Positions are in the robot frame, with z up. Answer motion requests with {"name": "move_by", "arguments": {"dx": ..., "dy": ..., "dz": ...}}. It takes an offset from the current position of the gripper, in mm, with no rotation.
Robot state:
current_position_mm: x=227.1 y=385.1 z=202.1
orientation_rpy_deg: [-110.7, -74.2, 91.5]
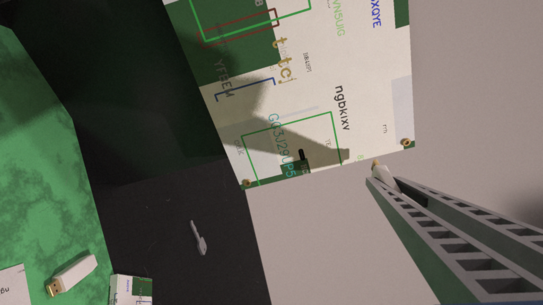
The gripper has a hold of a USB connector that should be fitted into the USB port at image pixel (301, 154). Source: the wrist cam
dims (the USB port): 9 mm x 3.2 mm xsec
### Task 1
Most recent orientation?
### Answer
[-110.7, -74.2, 91.5]
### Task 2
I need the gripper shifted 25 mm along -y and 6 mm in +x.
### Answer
{"name": "move_by", "arguments": {"dx": 6.0, "dy": -25.0, "dz": 0.0}}
